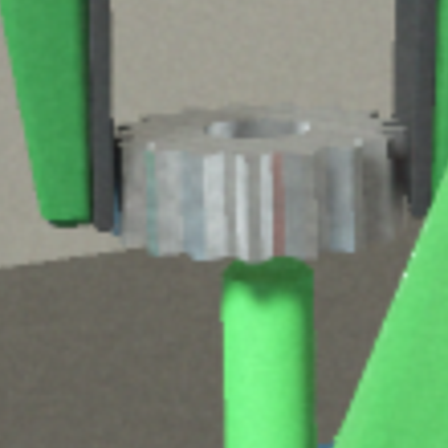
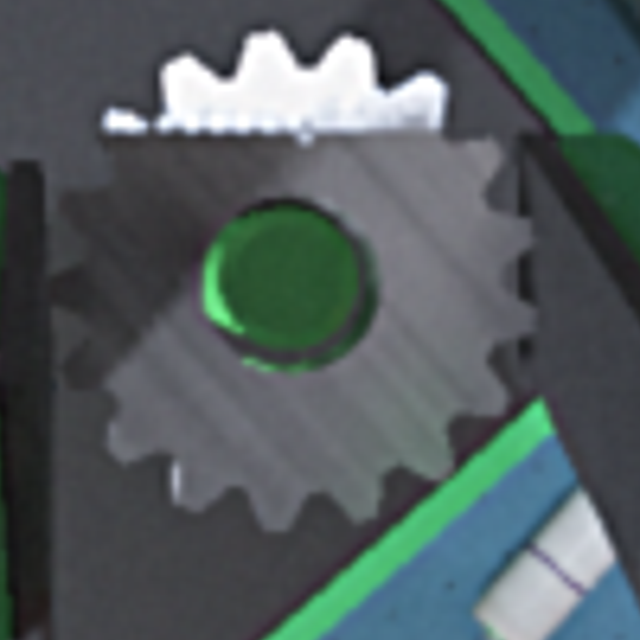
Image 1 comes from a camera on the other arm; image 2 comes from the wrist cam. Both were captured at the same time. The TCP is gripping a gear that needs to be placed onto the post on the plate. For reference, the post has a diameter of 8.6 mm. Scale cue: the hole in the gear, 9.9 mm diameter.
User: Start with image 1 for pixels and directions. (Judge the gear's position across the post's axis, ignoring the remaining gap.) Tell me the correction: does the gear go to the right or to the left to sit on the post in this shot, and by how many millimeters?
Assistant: To the right, 1 millimeter
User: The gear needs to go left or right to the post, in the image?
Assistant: Right
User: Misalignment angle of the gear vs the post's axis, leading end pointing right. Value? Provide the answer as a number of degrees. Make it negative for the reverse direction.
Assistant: 0
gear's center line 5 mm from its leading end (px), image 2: [288, 282]
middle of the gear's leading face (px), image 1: [259, 228]
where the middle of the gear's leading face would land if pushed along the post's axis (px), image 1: [260, 263]
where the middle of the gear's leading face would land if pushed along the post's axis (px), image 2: [278, 280]
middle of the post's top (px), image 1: [267, 263]
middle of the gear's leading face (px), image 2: [282, 281]
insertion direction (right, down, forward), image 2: [0.04, 0.04, 1.00]
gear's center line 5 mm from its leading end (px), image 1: [258, 175]
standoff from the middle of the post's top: 3 mm
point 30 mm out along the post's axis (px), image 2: [332, 285]
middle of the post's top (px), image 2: [289, 279]
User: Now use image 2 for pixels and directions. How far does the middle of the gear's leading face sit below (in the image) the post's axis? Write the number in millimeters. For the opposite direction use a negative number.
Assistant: 0
